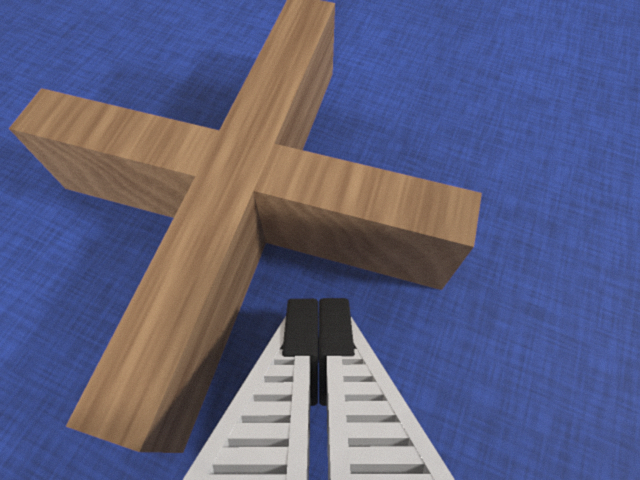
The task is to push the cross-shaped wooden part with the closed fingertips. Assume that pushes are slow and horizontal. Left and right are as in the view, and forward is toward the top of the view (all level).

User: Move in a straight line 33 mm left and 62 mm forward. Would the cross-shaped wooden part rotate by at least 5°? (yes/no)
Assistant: no

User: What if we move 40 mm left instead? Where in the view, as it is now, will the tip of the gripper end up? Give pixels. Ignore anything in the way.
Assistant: [174, 322]

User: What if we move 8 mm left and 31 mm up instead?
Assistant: [282, 281]

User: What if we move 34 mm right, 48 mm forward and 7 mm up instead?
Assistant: [429, 165]

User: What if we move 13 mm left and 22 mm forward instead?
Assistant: [276, 248]
